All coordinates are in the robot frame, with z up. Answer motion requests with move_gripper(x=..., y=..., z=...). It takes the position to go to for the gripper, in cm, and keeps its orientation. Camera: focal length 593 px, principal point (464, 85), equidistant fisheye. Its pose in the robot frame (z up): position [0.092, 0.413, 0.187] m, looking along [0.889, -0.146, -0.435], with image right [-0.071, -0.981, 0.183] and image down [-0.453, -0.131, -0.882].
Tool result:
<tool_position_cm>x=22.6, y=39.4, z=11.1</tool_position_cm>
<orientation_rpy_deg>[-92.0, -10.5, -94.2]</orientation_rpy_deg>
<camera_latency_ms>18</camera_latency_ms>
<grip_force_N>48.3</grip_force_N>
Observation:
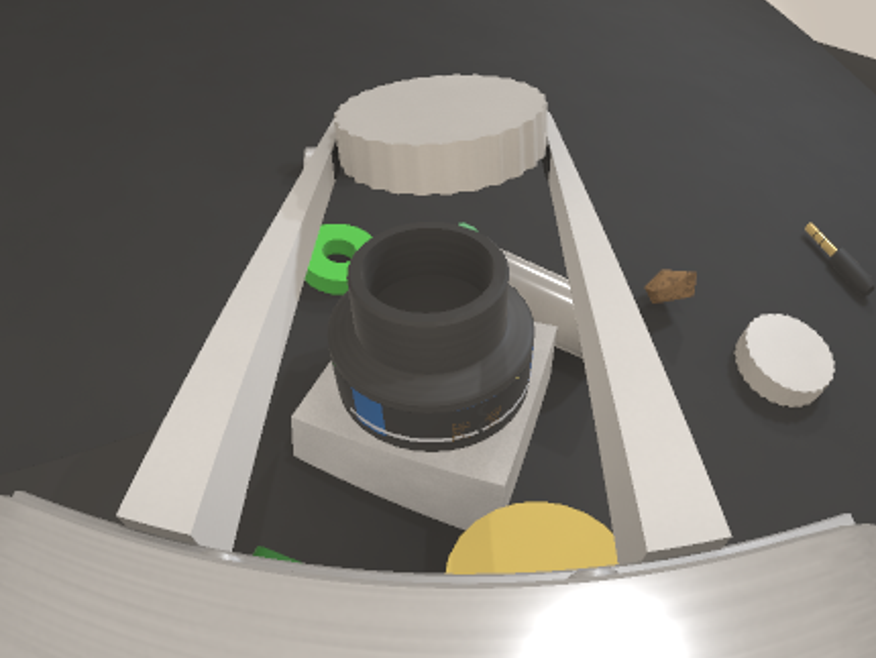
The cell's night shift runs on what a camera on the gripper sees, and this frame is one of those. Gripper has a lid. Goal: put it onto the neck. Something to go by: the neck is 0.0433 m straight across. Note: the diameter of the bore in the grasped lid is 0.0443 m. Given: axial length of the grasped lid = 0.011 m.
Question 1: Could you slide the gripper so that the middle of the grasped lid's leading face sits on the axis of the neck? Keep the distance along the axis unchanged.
move_gripper(x=22.4, y=39.9, z=11.0)
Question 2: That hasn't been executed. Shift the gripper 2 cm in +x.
move_gripper(x=24.6, y=39.4, z=11.1)
